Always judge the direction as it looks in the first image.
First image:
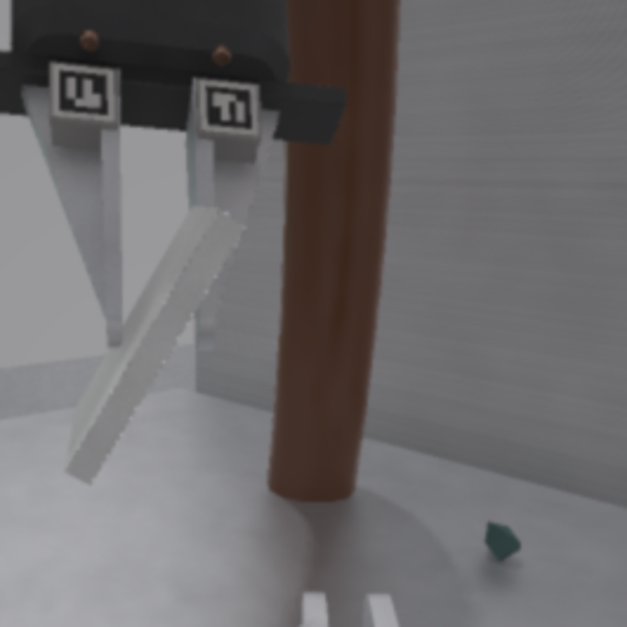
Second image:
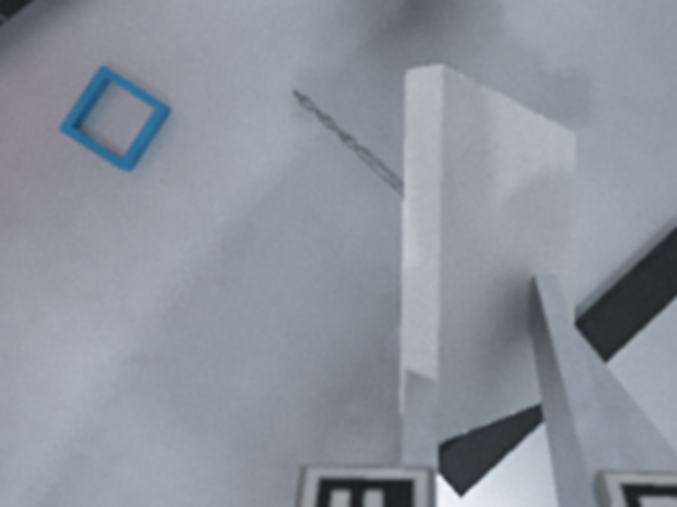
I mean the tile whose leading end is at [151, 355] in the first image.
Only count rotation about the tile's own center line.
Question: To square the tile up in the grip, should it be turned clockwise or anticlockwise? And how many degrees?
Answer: Anticlockwise, 30 deg
